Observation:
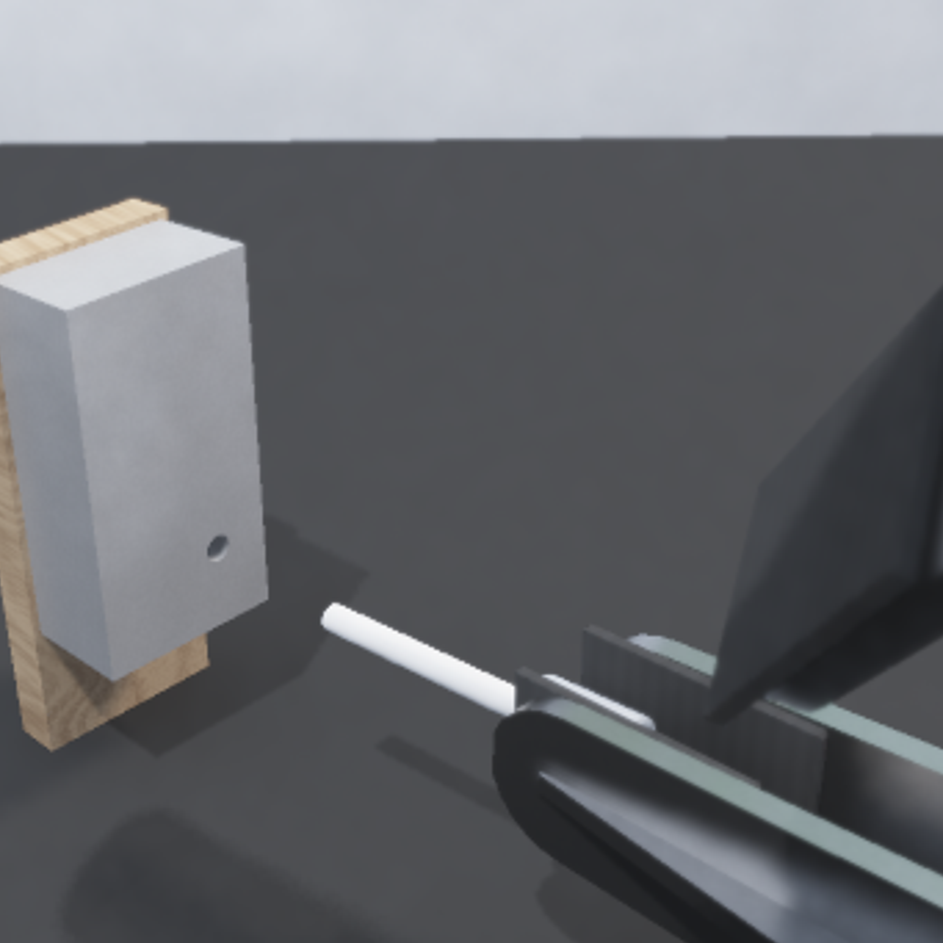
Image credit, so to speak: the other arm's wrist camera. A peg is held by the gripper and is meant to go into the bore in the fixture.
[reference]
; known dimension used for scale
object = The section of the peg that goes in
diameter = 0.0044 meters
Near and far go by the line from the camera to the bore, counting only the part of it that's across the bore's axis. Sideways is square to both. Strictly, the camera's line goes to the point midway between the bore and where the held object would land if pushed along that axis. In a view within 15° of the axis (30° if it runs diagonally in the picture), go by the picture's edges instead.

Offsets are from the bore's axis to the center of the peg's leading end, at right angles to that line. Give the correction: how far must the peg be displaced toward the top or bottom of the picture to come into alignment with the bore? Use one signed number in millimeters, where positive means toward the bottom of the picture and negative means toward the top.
-1.3 mm

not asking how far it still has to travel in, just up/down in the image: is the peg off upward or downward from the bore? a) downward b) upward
a

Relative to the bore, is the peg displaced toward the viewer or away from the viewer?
Away from the viewer

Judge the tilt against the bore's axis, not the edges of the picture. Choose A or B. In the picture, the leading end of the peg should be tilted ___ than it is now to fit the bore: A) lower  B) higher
B

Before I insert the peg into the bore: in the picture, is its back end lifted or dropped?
Lifted

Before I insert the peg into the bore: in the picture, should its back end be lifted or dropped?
Dropped

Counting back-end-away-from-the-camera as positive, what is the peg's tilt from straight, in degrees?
2 degrees

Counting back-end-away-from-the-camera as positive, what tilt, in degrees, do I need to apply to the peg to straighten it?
-2 degrees

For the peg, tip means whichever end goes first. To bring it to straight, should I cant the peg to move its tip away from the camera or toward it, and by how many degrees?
Tip away from the camera, 2°
